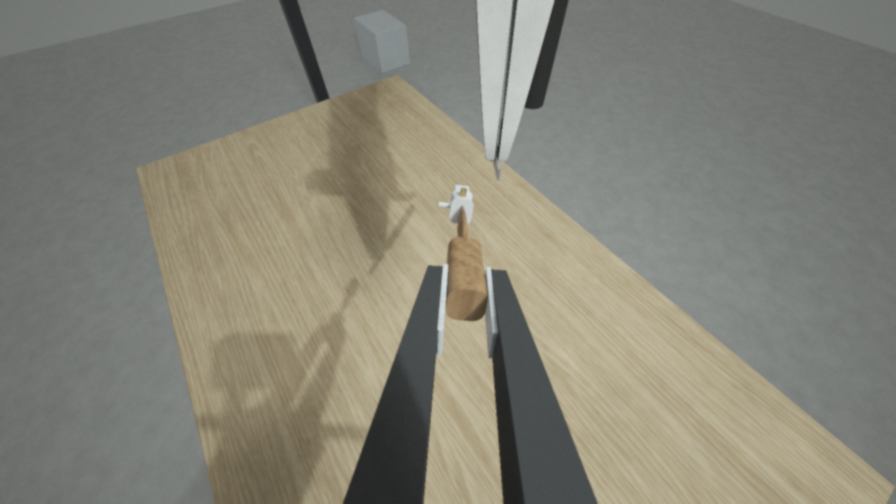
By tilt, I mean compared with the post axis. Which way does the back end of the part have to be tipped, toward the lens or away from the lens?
Toward the lens

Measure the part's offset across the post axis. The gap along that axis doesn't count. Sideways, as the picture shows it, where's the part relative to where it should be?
Too far left

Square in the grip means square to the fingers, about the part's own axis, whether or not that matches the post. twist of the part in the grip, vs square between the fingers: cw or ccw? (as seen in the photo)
cw

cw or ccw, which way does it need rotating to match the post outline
ccw

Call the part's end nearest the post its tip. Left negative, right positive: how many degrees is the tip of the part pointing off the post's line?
-3°

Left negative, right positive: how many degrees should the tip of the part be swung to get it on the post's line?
3°

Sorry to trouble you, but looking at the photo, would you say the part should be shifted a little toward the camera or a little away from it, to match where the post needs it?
toward

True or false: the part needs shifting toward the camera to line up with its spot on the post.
True
